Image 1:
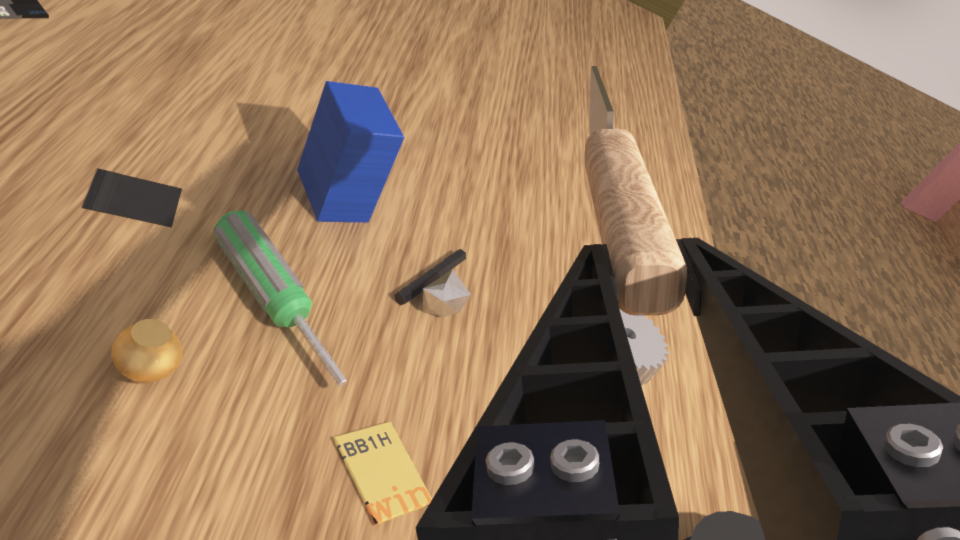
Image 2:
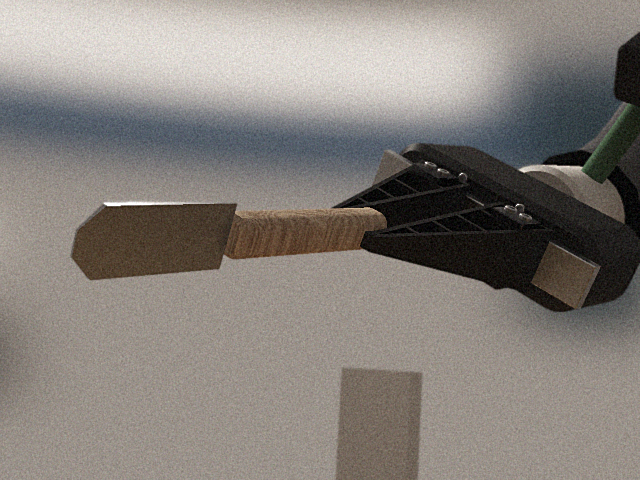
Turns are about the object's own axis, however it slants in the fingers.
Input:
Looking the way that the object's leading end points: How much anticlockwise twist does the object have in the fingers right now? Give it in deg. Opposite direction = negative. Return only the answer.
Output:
-3
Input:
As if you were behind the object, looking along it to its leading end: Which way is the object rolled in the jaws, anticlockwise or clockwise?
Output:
Clockwise
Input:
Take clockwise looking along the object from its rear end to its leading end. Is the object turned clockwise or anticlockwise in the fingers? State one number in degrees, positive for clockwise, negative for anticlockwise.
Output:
3
